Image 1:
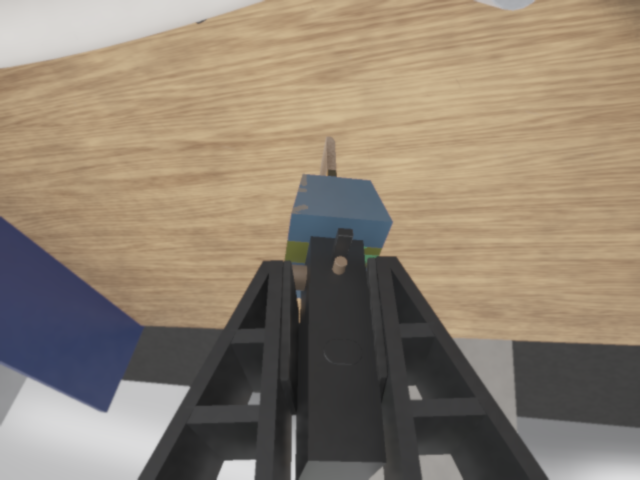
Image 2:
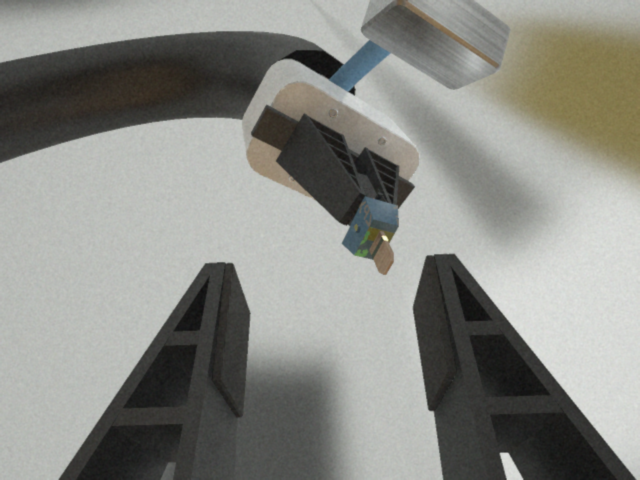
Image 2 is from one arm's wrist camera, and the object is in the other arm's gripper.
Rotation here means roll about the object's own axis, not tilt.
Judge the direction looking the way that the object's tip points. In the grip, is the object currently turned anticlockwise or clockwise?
clockwise
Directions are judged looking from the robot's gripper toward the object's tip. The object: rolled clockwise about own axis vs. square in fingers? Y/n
yes
